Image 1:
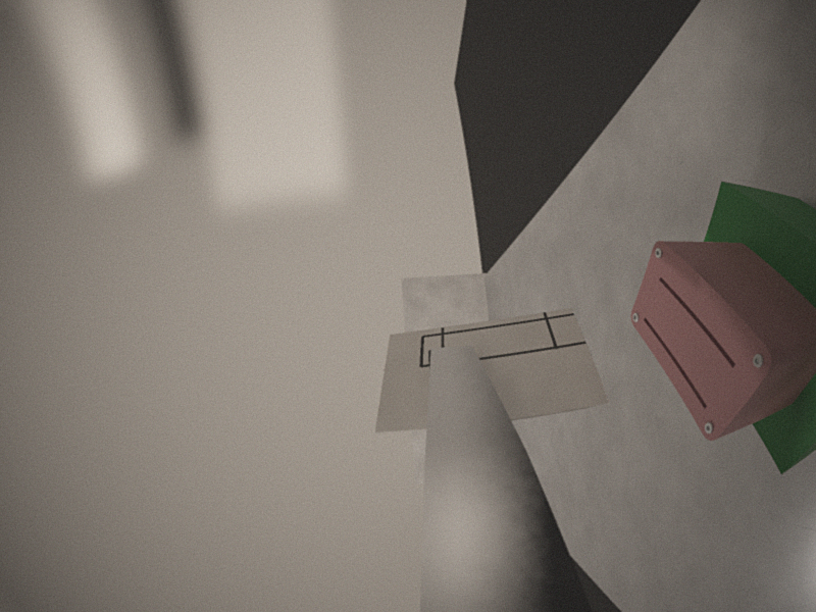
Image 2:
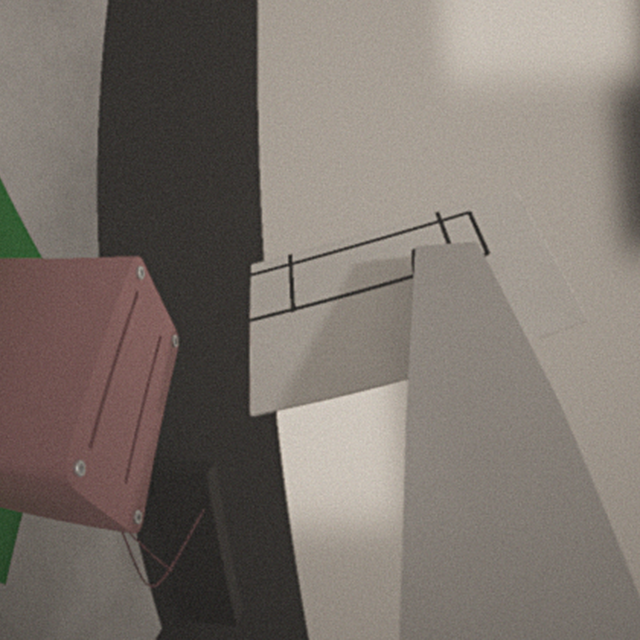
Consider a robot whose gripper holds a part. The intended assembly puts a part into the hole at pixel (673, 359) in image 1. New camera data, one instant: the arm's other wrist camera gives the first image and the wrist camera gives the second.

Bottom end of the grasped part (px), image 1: (589, 350)
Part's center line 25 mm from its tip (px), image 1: (530, 360)
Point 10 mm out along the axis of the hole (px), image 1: (657, 362)
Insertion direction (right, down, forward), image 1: [1.00, -0.06, 0.02]
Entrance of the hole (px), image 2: (114, 363)
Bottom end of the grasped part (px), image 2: (250, 332)
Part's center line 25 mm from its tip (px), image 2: (334, 311)
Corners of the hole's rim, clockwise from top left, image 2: (136, 291), (138, 295), (92, 449), (88, 445)
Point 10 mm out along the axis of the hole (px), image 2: (145, 365)
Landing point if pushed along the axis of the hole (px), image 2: (125, 332)
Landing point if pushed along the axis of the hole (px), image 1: (661, 339)

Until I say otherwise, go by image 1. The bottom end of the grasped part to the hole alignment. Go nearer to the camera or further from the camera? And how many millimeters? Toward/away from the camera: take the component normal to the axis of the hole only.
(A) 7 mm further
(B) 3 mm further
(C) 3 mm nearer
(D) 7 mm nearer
D

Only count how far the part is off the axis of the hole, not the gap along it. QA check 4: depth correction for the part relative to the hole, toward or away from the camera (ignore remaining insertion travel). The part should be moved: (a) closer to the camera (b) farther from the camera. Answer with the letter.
a

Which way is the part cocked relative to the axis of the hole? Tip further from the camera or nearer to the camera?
Nearer

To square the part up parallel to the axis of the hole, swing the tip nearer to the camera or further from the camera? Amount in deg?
13° further

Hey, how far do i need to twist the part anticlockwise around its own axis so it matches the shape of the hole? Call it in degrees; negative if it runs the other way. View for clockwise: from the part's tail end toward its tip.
0

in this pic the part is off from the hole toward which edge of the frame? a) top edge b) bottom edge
a

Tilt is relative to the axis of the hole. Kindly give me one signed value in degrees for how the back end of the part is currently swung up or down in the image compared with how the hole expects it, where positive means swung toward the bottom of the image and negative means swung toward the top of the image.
+2°
